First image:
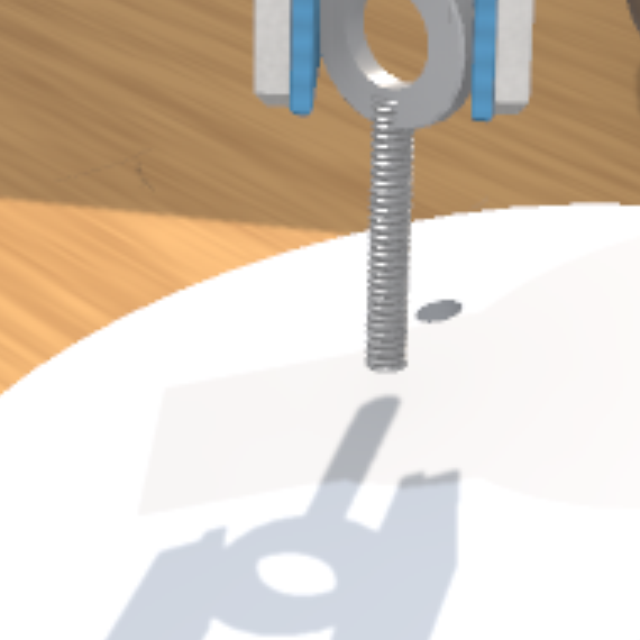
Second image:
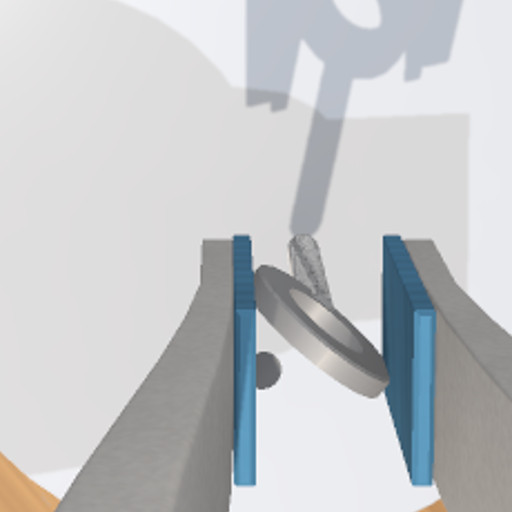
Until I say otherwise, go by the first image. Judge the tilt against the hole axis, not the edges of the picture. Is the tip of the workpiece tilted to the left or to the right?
The tip is tilted to the left.

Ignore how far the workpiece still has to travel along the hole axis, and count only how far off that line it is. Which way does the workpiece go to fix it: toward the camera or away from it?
Away from the camera, 15.1 mm.

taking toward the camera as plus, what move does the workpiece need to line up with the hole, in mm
-15.1 mm

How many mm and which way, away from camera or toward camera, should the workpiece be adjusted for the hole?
15.1 mm away from the camera.

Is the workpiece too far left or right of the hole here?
left

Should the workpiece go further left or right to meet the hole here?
right

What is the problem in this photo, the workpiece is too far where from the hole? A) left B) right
A
